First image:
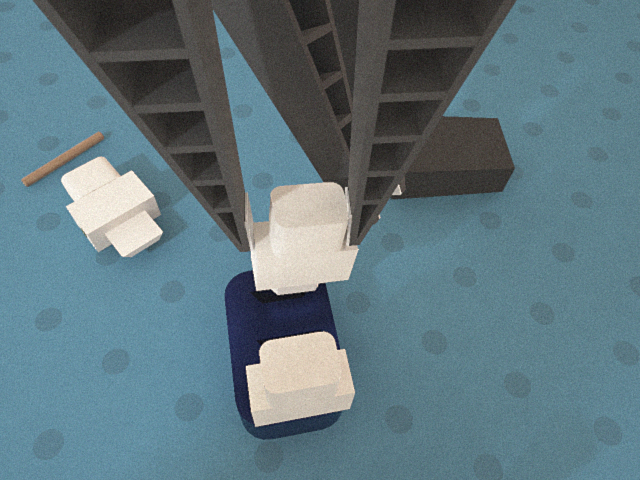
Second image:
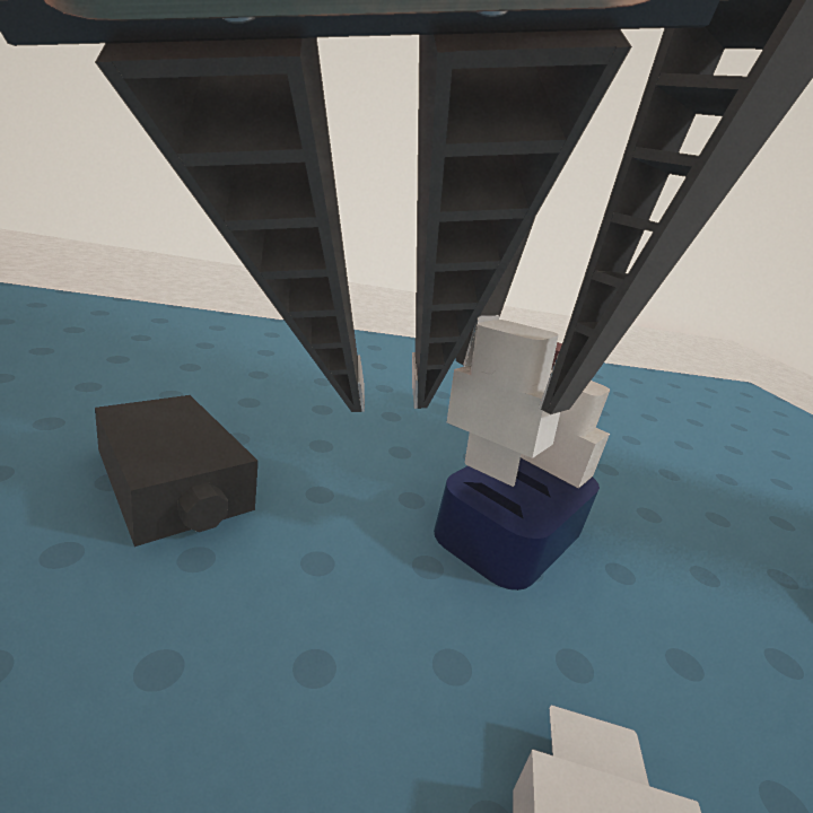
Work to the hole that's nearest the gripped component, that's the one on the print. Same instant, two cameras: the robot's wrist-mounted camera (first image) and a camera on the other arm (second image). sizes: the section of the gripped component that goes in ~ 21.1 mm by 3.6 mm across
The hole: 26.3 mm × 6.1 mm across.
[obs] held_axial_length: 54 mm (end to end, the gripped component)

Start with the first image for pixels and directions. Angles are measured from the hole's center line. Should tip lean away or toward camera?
away

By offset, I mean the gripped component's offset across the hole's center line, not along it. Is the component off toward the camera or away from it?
toward

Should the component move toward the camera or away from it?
away

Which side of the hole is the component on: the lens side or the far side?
the lens side

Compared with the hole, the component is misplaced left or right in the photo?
Right

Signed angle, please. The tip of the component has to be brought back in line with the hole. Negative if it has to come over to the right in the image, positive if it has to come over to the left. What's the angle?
-5°

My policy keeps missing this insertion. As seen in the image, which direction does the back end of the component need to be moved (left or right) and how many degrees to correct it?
Left, 5 degrees
